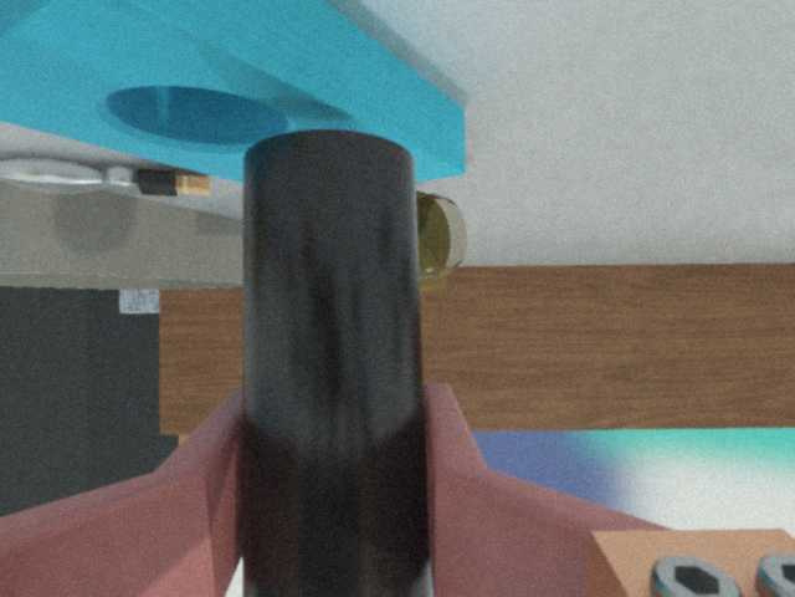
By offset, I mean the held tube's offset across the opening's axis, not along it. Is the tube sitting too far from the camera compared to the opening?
No

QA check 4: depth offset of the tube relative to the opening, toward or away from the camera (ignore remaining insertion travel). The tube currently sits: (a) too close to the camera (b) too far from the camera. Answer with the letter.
a

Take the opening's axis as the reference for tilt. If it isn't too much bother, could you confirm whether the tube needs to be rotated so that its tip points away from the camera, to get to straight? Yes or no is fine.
No

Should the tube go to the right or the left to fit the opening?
It should go to the left.

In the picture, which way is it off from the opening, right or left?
right

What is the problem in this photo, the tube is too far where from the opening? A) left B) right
B
